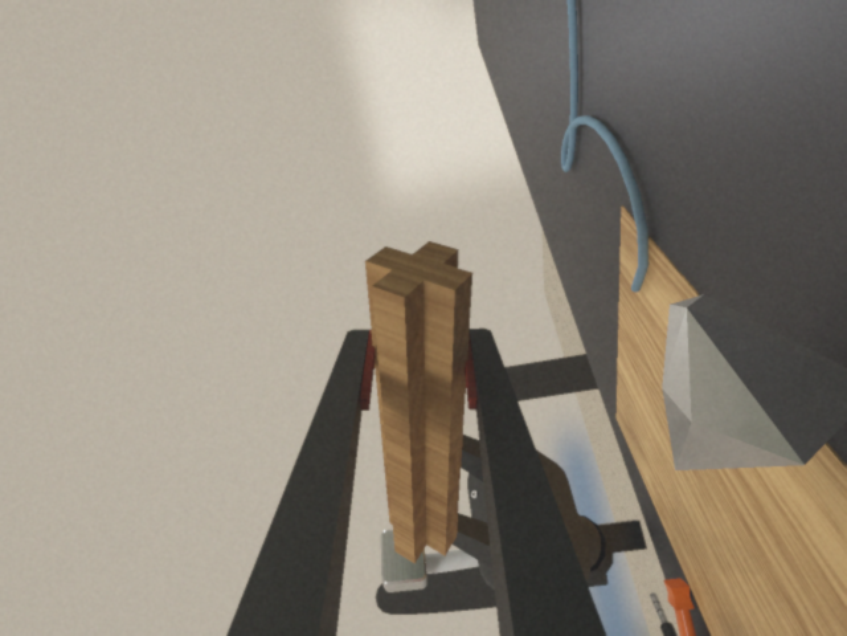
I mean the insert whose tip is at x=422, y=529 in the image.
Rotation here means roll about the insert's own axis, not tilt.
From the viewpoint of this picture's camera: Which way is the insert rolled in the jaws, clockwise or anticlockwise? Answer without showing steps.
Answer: Clockwise
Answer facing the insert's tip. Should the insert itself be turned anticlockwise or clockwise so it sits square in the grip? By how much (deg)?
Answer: 31.8° clockwise
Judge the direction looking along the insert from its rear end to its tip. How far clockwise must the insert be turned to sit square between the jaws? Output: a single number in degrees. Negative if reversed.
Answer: -31.8
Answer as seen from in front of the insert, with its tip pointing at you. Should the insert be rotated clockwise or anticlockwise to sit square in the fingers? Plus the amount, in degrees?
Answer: 31.8° clockwise
